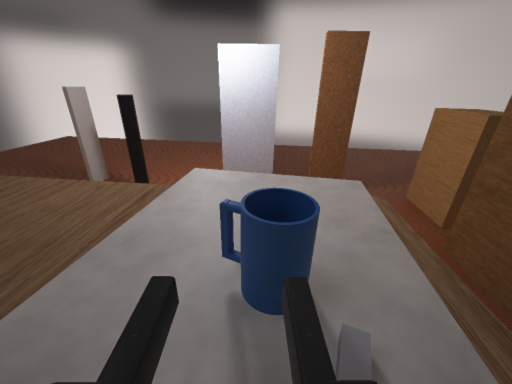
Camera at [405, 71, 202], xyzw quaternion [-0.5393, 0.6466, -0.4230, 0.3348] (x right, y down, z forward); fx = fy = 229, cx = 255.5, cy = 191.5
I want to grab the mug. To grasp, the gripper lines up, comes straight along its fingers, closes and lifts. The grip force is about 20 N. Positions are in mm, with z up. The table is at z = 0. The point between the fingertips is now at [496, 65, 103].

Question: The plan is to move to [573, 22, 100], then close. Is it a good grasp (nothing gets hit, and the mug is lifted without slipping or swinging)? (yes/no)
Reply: no

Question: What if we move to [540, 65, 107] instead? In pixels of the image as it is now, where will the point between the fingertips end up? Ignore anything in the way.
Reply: [224, 234]

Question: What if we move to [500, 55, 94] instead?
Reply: [247, 291]

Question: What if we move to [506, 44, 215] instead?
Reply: [274, 51]

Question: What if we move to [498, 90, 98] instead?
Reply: [183, 298]
